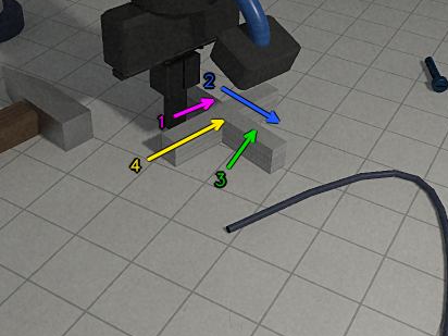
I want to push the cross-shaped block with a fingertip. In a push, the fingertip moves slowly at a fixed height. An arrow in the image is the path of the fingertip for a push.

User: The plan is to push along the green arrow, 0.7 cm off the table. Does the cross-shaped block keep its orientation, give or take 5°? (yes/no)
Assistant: no

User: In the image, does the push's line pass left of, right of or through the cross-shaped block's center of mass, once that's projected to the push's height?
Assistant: Right of it

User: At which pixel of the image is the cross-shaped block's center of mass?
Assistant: (222, 122)

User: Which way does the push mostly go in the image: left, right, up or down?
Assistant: up

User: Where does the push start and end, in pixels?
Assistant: From (228, 167) to (254, 131)
